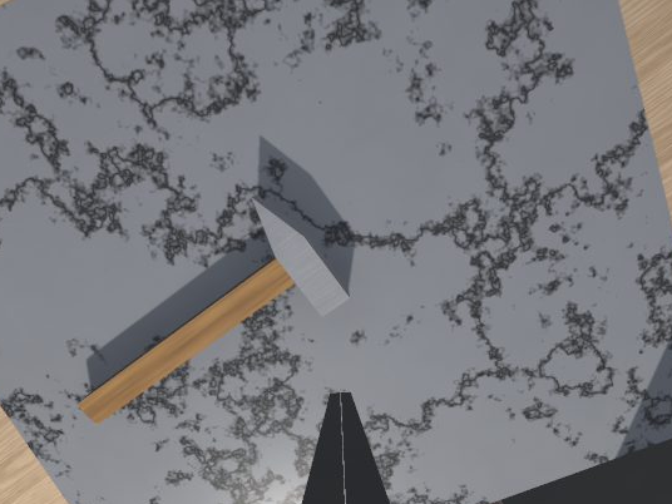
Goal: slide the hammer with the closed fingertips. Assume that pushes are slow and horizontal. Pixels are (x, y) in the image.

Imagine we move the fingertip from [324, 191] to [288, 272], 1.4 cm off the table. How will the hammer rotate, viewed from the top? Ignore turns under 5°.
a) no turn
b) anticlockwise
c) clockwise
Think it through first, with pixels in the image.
In the image, it goes mostly down.
The center of mass is at [289, 271].
The push's line passes through the center of mass.
Pushing down, through the center of mass, slides it with almost no turn.
Answer: a
